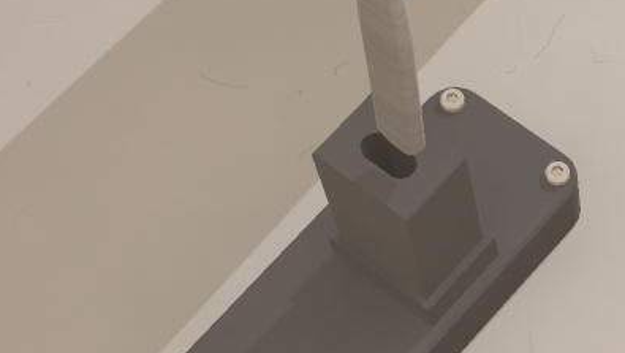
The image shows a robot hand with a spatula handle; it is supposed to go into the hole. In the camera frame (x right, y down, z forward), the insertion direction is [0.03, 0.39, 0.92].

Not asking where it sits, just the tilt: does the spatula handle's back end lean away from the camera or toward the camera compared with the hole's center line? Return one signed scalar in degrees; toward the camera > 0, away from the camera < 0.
2

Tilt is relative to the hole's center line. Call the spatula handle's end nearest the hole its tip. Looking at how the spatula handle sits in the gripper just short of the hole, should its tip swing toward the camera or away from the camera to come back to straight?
Its tip should swing 2° toward the camera.

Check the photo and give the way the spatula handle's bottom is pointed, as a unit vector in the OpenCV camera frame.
[-0.04, 0.37, 0.93]

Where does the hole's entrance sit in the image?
(388, 155)

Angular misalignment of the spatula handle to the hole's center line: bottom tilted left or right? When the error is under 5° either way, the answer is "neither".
neither

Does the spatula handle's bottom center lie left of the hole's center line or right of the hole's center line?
Right

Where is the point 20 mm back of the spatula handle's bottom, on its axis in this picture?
(395, 92)

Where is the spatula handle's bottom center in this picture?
(402, 143)

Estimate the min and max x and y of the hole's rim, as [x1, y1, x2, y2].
[359, 132, 417, 178]

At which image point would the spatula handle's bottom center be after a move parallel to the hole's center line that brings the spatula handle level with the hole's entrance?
(405, 154)
